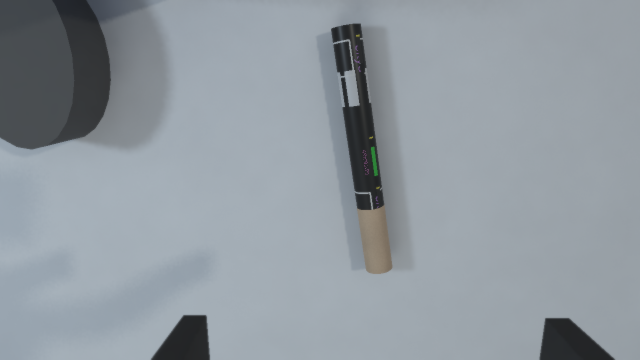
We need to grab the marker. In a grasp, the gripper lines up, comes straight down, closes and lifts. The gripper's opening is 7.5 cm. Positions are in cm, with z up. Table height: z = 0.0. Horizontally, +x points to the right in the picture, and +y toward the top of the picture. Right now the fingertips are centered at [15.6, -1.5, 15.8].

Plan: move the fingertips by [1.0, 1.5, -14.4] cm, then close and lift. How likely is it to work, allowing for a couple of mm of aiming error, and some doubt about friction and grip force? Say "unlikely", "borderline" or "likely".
unlikely

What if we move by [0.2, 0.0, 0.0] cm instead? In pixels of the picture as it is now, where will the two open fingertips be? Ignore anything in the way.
[218, 346] and [551, 349]

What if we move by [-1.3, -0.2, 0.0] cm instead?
[152, 353] and [480, 356]

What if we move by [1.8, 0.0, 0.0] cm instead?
[287, 346] and [621, 350]
